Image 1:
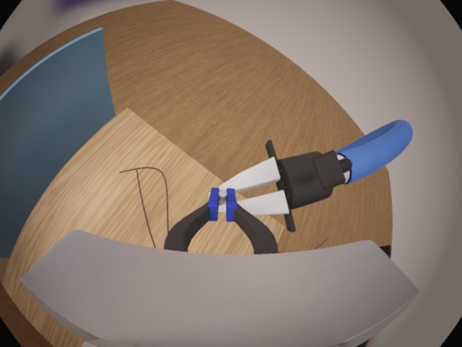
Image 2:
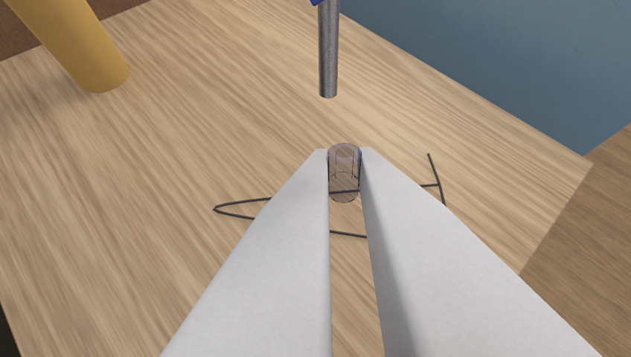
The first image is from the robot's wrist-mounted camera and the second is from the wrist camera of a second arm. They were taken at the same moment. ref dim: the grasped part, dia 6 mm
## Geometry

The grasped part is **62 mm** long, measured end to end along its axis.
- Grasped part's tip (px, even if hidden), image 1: [222, 202]
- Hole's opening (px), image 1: [218, 199]
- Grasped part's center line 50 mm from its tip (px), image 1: [222, 195]
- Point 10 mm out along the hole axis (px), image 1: [218, 198]
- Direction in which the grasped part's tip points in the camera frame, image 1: [-0.05, 0.27, 0.96]
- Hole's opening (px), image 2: [344, 151]
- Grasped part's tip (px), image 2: [328, 95]
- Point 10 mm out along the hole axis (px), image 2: [345, 130]
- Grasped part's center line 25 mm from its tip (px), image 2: [328, 8]
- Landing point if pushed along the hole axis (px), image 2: [328, 157]
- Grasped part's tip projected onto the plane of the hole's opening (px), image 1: [221, 204]

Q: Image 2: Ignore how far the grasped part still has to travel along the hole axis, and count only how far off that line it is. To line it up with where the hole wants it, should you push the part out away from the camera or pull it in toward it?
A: Push out

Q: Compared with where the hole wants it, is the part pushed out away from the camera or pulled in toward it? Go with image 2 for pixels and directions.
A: Pulled in

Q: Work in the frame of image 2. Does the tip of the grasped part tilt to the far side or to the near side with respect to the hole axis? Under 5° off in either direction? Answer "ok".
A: ok
